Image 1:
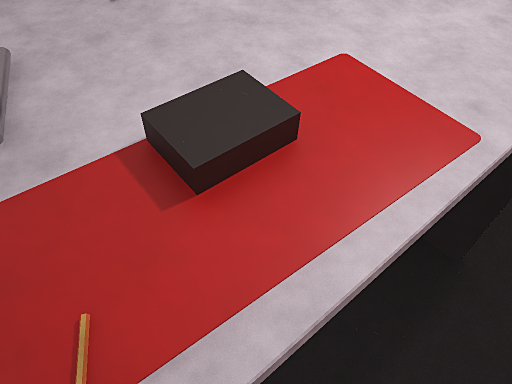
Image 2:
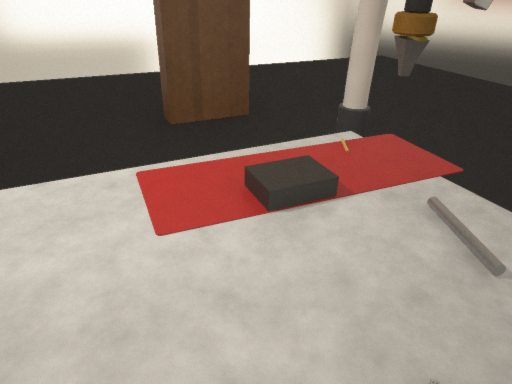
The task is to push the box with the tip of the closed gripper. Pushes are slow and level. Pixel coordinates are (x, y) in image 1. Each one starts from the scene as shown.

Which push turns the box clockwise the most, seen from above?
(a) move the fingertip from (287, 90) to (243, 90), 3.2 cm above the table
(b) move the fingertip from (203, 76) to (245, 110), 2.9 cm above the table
(b)
